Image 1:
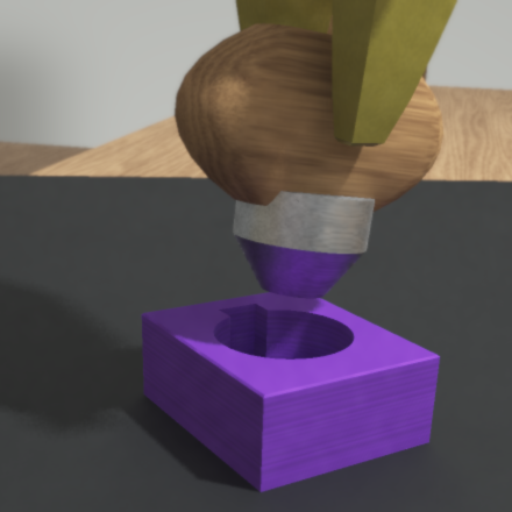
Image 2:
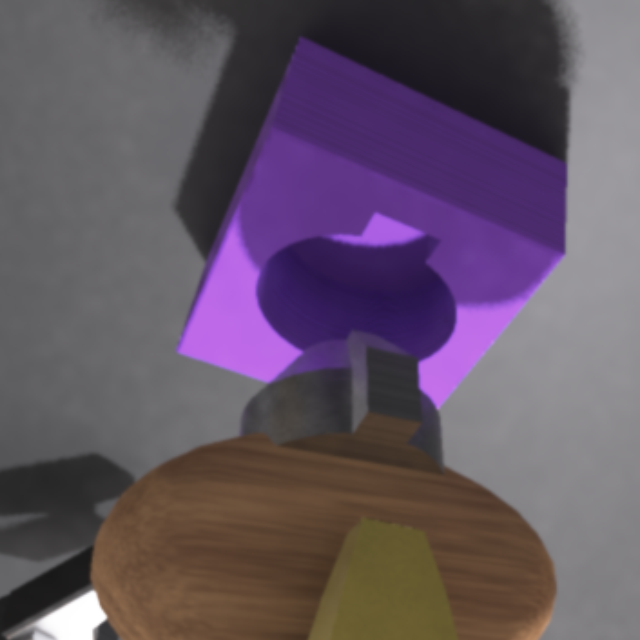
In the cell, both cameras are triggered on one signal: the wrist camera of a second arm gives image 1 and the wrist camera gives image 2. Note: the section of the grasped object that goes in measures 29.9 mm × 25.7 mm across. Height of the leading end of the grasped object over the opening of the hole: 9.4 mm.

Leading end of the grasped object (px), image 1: (292,290)
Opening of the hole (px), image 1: (283,332)
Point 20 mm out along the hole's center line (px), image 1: (288,234)
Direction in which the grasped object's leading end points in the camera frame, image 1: [-0.13, 0.94, 0.32]
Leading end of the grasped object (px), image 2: (342,368)
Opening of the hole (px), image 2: (357,308)
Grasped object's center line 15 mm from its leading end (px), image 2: (342,461)
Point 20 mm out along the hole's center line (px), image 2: (334,423)
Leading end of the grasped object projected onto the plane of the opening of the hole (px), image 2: (352,317)
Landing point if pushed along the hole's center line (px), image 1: (290,336)
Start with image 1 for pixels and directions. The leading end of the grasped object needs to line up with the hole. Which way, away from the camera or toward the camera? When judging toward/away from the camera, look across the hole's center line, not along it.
Away
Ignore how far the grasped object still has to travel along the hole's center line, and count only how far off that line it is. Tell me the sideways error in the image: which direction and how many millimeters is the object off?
Right, 1 mm
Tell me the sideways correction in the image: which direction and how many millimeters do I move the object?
Left, 1 mm
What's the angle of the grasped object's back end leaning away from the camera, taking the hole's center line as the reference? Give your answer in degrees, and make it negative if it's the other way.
7.3
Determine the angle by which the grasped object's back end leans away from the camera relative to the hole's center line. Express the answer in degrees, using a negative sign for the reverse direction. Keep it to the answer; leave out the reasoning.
7.3
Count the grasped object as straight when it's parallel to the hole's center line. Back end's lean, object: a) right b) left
a
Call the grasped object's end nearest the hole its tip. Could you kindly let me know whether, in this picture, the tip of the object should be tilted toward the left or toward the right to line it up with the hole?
The tip should be tilted toward the right.
